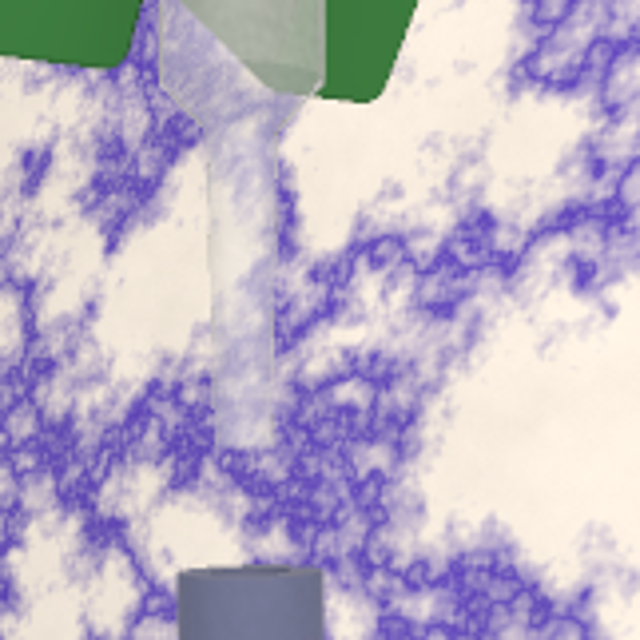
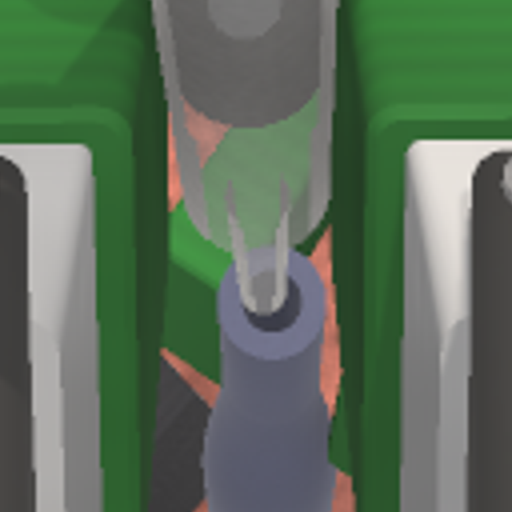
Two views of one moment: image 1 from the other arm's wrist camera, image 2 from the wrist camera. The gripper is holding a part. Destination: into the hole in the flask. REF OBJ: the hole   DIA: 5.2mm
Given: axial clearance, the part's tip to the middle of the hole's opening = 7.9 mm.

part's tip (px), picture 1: [243, 447]
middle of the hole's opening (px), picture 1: [249, 571]
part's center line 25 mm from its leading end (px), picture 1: [241, 52]
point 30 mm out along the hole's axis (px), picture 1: [239, 91]
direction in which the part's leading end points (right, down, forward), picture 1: [0.00, 1.00, 0.09]
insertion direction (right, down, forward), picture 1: [0.02, 0.99, 0.10]
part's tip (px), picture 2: [263, 290]
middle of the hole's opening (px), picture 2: [272, 300]
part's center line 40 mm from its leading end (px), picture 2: [249, 73]
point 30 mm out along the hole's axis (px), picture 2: [273, 162]
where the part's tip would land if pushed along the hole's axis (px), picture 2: [263, 321]
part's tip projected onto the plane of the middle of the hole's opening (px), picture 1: [245, 569]
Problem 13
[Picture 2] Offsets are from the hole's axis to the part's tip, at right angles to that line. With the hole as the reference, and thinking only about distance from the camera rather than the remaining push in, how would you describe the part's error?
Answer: Closer to the camera than the target
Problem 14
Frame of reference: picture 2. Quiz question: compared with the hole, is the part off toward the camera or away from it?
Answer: Toward it
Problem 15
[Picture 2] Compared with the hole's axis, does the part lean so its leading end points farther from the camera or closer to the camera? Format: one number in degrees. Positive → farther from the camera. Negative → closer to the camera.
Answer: 0
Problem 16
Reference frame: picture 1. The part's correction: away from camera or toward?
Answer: Toward the camera.
